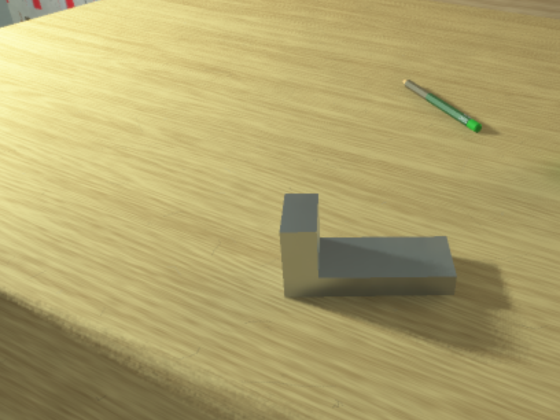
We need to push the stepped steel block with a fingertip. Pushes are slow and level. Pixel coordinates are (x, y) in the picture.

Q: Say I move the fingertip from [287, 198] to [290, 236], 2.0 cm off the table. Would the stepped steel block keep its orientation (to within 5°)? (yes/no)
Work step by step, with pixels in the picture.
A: In the picture, it goes mostly down.
The center of mass is at [348, 256]. Projected to the push's height, it's at [348, 245].
The push's line passes left of the center of mass.
Pushing down, left of the center of mass, turns it counterclockwise.
Answer: no
